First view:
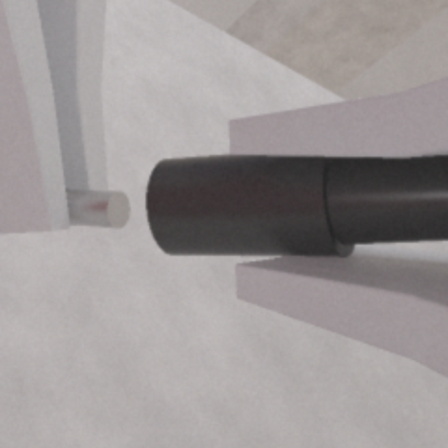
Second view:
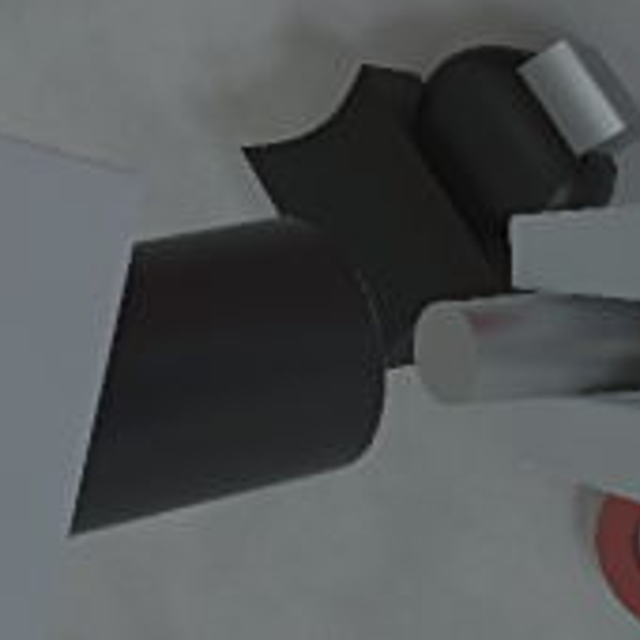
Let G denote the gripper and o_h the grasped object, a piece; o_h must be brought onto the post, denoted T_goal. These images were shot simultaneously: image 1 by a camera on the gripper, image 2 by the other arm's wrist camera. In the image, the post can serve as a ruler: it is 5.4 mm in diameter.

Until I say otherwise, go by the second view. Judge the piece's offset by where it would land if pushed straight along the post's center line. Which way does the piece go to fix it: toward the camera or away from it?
Away from the camera, 1.1 mm.
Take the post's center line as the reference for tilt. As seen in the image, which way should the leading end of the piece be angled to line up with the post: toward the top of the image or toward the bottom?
bottom
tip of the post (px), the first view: (119, 209)
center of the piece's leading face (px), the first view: (168, 206)
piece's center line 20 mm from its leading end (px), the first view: (325, 201)
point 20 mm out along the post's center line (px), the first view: (250, 217)
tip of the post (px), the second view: (445, 353)
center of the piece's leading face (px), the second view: (304, 341)
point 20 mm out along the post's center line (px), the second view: (97, 377)
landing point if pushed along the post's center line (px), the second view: (456, 331)
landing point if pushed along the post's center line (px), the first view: (113, 203)
